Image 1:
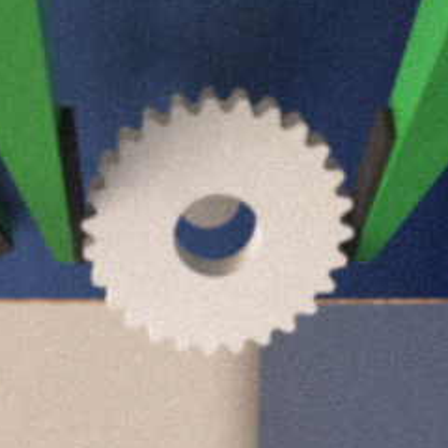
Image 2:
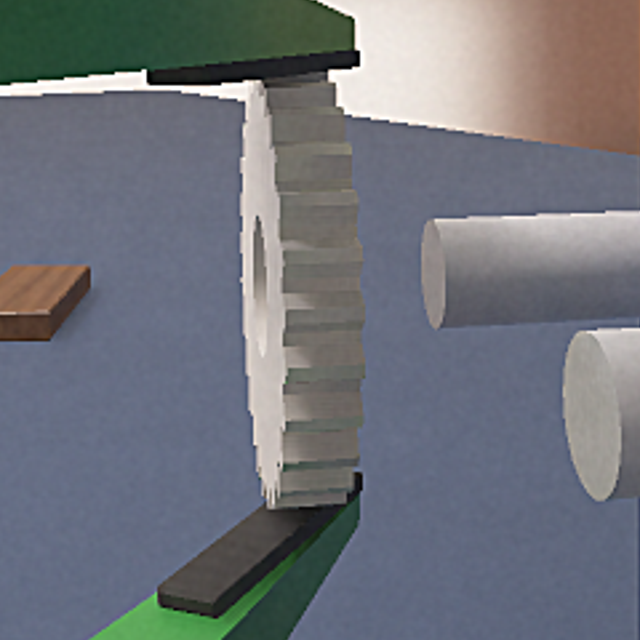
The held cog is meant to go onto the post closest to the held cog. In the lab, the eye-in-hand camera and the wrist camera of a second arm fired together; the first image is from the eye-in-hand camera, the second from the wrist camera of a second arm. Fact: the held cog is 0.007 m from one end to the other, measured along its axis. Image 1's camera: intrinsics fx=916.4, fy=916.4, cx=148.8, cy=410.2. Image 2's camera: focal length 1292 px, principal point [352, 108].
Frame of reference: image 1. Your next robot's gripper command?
It's lined up and straight, so push it straight on.
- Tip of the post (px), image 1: [208, 197]
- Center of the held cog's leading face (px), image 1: [214, 221]
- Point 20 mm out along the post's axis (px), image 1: [215, 239]
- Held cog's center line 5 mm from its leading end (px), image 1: [216, 231]
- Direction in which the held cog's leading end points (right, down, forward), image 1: [0.00, -0.54, 0.84]
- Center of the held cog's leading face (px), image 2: [327, 282]
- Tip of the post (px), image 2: [432, 274]
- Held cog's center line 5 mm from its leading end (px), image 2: [281, 284]
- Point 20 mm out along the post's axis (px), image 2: [250, 282]
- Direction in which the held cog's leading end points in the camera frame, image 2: [0.99, -0.02, 0.17]
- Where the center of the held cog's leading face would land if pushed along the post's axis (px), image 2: [432, 277]
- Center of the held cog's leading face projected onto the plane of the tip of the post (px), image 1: [210, 197]
